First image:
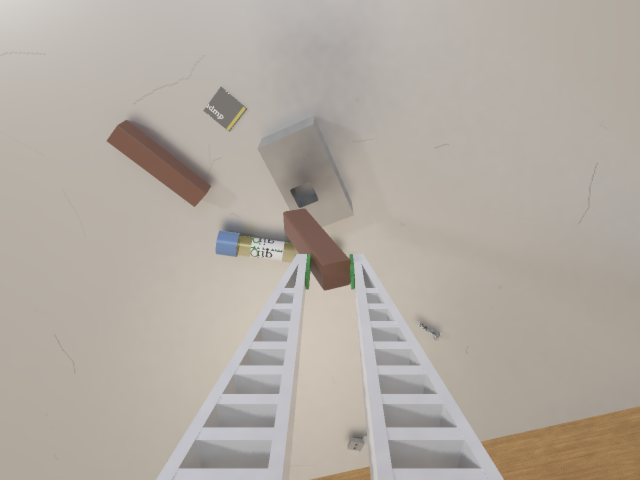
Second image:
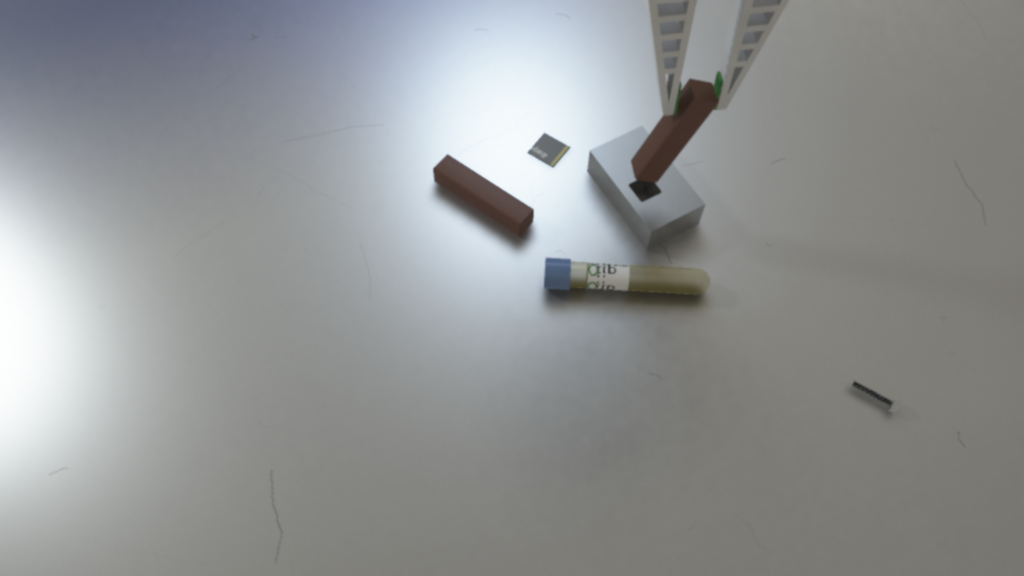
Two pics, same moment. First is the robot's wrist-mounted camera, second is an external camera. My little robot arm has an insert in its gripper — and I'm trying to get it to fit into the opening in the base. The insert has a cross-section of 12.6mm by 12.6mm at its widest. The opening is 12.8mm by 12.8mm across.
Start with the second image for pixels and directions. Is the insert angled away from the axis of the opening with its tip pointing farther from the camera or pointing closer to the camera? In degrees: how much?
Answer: 10° closer

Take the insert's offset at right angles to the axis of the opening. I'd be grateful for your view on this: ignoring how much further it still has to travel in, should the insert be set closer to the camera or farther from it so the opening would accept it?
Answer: farther

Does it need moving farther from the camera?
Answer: Yes.

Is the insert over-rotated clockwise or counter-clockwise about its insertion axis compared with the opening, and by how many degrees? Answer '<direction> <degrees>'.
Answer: clockwise 23

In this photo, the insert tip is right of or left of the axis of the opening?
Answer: Left

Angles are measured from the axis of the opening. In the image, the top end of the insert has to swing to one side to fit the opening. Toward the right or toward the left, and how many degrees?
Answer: Toward the left, 19°

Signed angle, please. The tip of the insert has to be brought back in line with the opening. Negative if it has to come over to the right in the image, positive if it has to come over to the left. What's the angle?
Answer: -19°
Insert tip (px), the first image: (295, 220)
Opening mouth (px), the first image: (304, 195)
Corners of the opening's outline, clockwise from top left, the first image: (289, 189), (310, 181), (319, 200), (299, 208)
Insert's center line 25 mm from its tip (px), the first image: (311, 241)
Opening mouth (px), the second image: (645, 188)
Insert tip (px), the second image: (644, 171)
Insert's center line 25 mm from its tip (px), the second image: (668, 138)
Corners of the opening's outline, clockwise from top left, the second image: (627, 184), (648, 174), (662, 192), (641, 202)
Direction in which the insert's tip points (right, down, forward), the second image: [-0.35, 0.52, 0.78]
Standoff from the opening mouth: 22 mm
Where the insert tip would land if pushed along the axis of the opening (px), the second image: (638, 197)
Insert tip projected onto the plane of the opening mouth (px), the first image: (297, 202)
